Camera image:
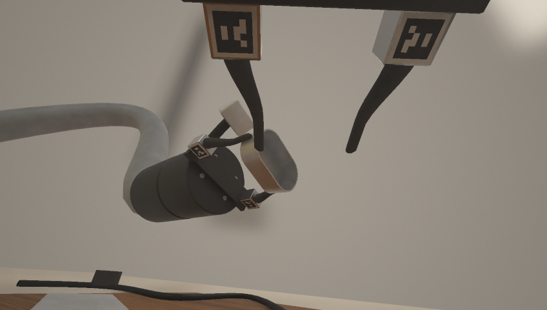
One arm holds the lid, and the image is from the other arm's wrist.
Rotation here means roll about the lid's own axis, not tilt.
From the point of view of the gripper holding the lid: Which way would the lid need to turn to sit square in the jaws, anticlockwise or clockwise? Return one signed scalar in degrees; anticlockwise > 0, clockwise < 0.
-4
